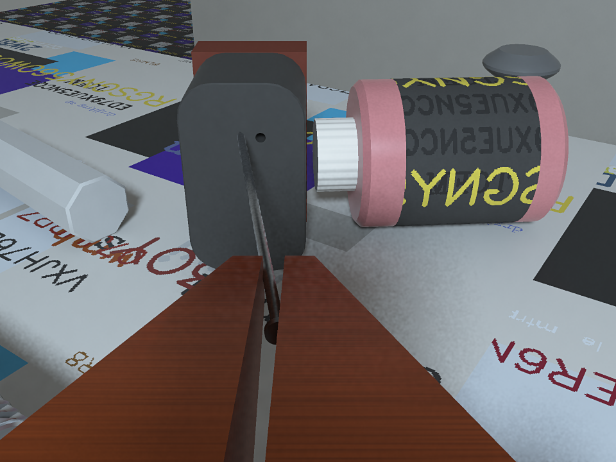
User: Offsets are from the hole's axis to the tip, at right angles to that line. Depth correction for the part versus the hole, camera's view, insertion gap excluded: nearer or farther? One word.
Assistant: farther
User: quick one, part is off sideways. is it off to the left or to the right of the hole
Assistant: to the left
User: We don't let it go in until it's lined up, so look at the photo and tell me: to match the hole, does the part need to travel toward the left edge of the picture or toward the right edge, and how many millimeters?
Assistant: Toward the right edge, 5 mm
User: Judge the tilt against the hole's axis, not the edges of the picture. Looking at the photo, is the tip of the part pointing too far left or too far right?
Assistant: It's pointing too far left.
